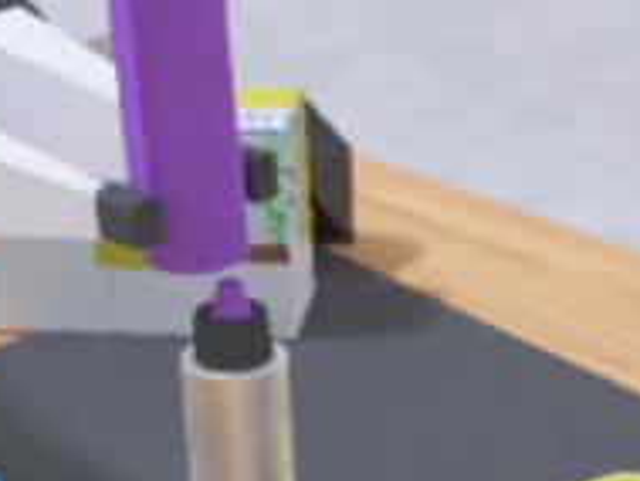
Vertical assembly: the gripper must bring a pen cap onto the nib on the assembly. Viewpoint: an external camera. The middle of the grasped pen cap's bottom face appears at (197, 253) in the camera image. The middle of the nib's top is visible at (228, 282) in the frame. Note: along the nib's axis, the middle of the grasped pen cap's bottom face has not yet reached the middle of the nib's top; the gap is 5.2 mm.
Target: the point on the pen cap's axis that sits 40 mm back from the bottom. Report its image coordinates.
(175, 46)
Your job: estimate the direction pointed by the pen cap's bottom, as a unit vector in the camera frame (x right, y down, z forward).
[0.04, 0.82, 0.58]
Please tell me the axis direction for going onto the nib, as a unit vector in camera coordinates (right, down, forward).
[0.01, 0.84, 0.55]
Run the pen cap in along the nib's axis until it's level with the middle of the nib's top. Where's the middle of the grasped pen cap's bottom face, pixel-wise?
(199, 279)
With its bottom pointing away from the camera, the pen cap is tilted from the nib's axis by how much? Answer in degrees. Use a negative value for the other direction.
2
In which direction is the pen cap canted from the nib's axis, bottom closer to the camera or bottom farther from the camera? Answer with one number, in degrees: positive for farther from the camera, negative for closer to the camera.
2
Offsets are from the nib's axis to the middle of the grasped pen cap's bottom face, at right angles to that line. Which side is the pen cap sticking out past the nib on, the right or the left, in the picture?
left
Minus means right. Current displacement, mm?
5 mm
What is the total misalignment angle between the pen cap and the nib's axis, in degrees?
3°
